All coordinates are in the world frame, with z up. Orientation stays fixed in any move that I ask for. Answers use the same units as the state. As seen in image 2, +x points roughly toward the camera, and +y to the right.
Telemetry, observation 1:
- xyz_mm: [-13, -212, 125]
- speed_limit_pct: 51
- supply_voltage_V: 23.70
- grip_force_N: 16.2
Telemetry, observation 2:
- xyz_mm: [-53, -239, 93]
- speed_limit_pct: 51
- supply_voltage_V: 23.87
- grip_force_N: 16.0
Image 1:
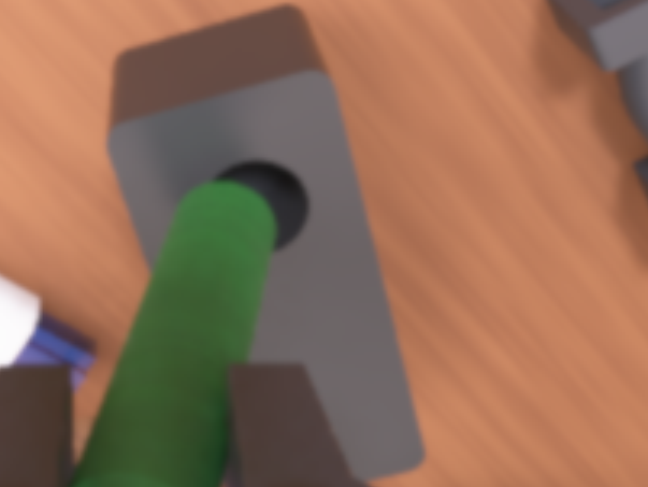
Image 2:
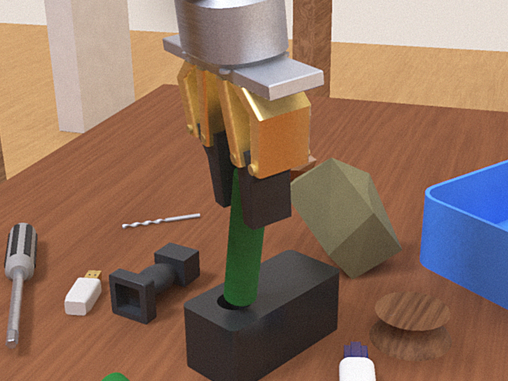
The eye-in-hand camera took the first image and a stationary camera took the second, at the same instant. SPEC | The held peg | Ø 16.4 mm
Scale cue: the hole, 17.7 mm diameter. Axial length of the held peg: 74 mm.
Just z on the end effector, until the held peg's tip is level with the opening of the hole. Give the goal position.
[-53, -239, 89]
